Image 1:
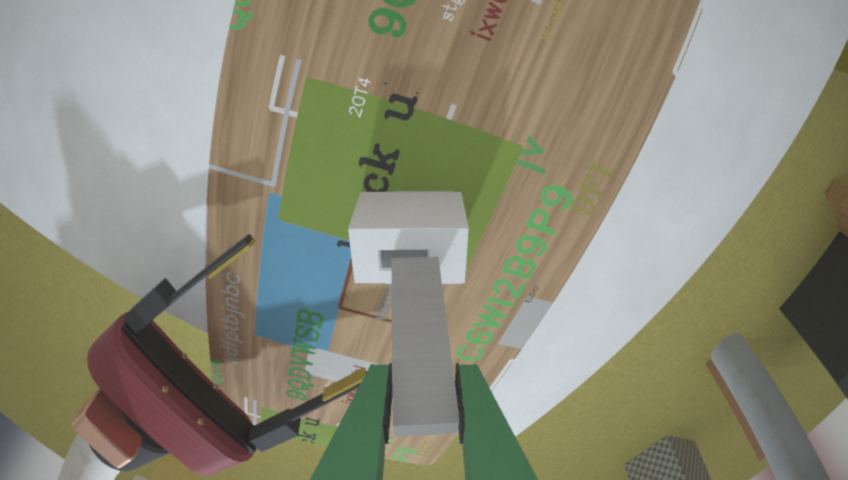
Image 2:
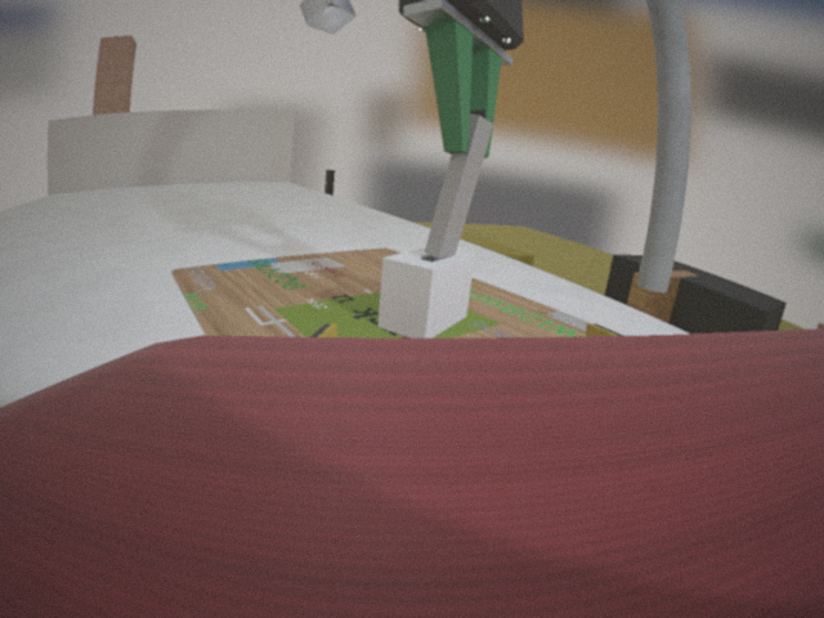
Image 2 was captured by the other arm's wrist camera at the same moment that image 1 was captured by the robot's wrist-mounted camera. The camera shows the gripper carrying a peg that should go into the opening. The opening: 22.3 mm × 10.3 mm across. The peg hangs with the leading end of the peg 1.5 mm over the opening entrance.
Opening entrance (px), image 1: x=404, y=260
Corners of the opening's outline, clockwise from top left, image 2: x=415, y=258, x=434, y=252, x=449, y=256, x=431, y=261

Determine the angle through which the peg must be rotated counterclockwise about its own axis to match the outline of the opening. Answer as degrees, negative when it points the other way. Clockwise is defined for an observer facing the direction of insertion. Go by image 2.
0.0
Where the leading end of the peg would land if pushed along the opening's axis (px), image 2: x=439, y=256
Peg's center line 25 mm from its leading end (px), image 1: x=417, y=305
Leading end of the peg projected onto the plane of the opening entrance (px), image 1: x=415, y=263

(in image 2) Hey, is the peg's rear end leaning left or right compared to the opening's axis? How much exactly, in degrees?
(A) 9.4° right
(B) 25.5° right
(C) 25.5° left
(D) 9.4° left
A

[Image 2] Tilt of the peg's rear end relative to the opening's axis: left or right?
Right

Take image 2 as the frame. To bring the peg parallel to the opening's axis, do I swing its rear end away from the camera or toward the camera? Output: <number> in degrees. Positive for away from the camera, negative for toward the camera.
0.9

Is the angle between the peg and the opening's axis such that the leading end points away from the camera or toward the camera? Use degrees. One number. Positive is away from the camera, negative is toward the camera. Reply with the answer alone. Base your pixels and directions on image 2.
0.9

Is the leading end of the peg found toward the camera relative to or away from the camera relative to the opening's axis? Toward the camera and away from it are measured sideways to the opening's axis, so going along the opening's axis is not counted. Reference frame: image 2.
Away

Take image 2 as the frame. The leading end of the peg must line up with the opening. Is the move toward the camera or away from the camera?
Toward
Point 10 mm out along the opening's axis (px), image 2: x=434, y=240
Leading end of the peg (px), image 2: x=439, y=253
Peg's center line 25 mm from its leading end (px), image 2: x=451, y=213
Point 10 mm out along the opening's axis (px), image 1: x=403, y=272
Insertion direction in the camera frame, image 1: [0.00, -0.51, 0.86]
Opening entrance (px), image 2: x=433, y=257
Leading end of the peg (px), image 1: x=415, y=265
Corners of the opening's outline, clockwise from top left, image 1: x=379, y=251, x=427, y=251, x=427, y=269, x=381, y=269

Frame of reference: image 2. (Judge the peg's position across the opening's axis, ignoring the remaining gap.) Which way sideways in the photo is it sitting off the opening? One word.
right

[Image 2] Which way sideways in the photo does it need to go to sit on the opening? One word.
left
